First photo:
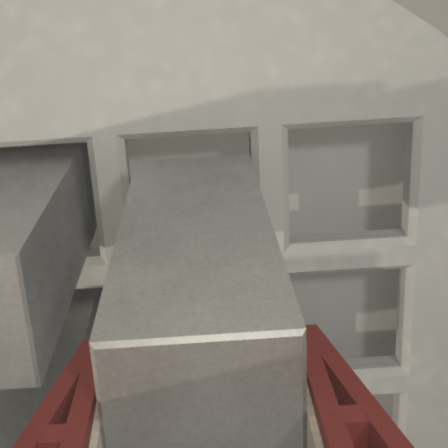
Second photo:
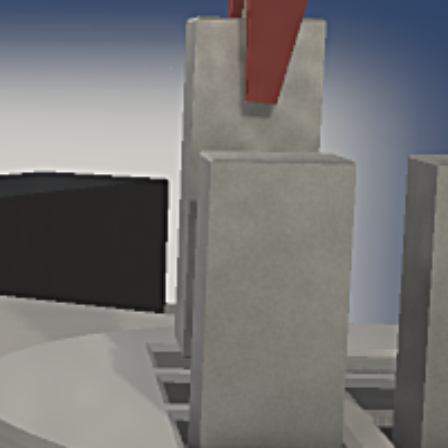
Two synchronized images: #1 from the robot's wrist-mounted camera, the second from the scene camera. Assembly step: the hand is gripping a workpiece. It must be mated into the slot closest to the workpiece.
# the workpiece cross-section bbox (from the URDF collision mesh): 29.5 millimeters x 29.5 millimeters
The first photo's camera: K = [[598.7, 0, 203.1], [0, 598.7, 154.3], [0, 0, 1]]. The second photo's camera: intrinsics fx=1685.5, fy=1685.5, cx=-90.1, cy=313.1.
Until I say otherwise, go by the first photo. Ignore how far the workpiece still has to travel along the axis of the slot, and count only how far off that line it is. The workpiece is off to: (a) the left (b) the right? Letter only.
b
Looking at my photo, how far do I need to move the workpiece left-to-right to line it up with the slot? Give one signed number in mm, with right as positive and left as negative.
-1.1 mm
